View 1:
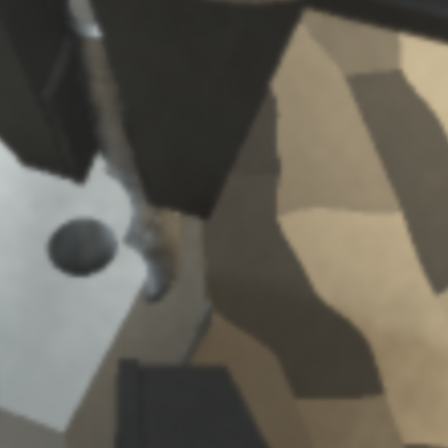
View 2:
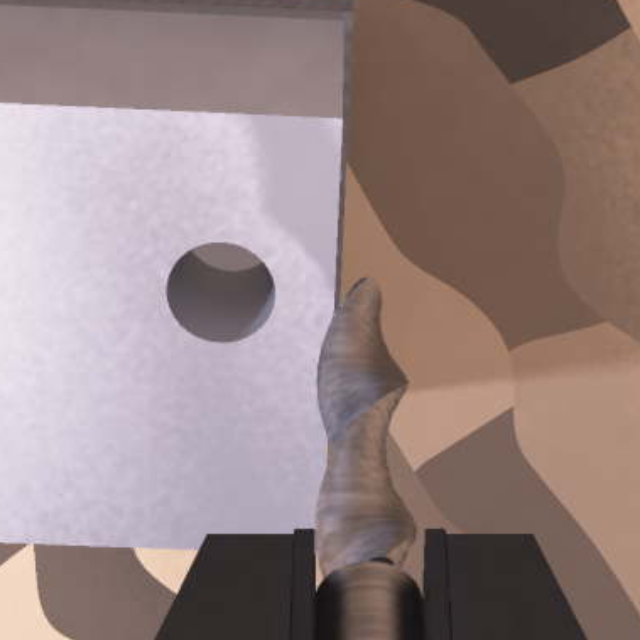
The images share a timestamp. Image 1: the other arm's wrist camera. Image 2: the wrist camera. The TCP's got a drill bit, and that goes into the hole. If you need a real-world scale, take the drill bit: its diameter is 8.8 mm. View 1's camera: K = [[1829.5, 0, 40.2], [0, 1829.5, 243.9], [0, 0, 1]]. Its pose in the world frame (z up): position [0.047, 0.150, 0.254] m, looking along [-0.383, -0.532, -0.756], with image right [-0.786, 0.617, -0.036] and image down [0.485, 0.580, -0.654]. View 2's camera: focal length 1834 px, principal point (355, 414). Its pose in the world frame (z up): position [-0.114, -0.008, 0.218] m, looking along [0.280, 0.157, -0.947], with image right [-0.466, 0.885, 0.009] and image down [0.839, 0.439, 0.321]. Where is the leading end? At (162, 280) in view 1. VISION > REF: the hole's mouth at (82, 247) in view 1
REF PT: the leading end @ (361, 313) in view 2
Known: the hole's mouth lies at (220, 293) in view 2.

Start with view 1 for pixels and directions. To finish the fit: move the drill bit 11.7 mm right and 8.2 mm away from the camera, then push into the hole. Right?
No. That move goes the wrong way. Tilt the drill bit's tail end 4° right and 8° away from the camera, pivoting on its leading end. Move the drill bit 11.7 mm left and 8.2 mm away from the camera. Then slide it straight in.
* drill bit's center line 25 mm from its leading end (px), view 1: (146, 207)
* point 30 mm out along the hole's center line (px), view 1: (66, 129)
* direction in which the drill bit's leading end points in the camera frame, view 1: [0.15, 0.42, 0.89]
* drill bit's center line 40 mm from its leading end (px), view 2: (367, 570)
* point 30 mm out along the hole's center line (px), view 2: (198, 426)
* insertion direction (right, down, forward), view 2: [0.00, -0.45, 0.90]
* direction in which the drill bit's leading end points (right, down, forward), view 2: [-0.01, -0.58, 0.81]
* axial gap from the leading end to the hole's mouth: 0.8 mm
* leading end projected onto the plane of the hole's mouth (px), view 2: (361, 310)
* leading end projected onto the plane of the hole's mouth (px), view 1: (162, 283)
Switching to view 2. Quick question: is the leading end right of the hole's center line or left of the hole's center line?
right
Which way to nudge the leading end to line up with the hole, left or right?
left
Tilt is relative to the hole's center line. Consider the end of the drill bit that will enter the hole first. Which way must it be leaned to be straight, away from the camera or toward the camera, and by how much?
Away from the camera, 9°
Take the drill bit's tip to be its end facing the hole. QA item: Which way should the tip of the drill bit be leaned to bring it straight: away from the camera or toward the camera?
The tip should be leaned 9° away from the camera.
